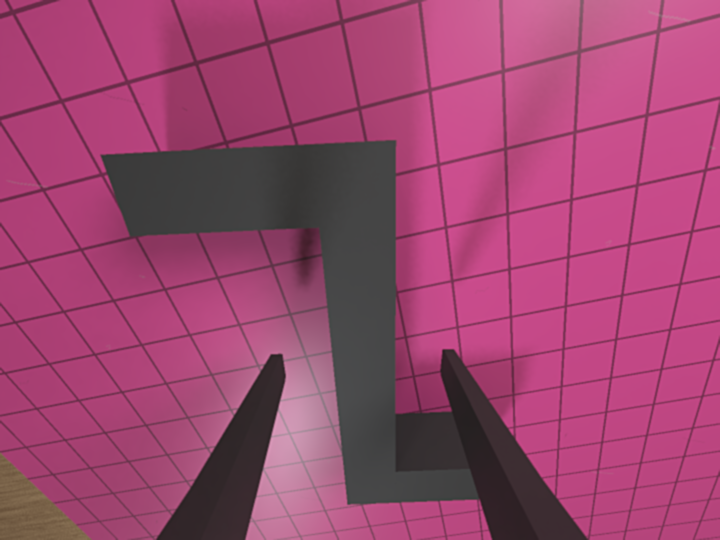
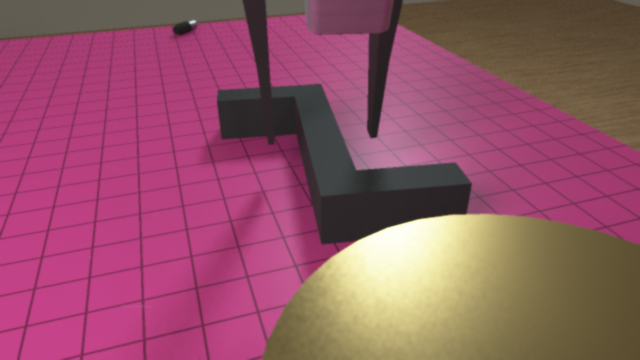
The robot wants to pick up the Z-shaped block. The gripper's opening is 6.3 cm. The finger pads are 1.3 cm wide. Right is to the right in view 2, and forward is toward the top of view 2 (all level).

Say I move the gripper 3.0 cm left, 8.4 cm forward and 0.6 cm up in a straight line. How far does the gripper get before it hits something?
About 5.1 cm
